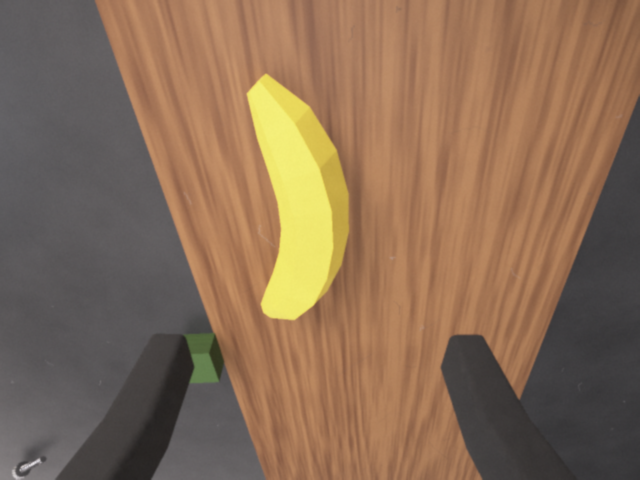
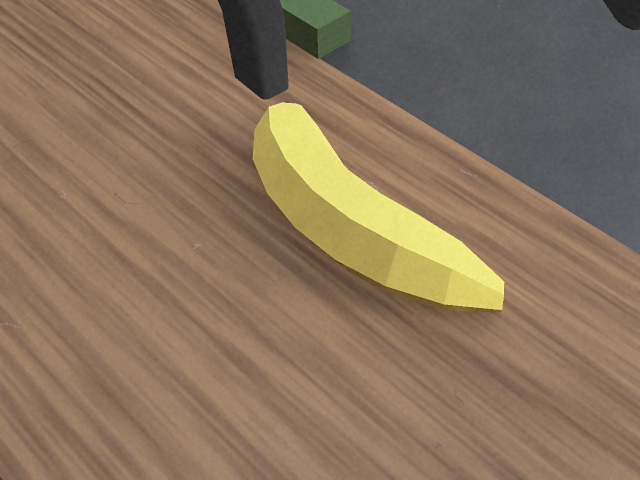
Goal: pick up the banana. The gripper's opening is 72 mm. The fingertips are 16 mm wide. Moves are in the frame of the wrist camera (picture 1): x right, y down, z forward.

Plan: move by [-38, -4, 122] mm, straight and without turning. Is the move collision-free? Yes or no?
No

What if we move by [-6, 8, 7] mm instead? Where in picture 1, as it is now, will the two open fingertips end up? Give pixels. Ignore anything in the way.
[179, 370] and [417, 371]

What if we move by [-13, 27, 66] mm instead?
[211, 367] and [367, 367]

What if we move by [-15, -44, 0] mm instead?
[137, 195] and [391, 197]

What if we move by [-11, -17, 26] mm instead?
[186, 281] and [389, 282]

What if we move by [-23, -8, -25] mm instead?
[45, 348] and [377, 349]

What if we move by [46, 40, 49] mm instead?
[342, 412] and [515, 413]

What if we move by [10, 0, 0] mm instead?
[224, 352] and [478, 353]
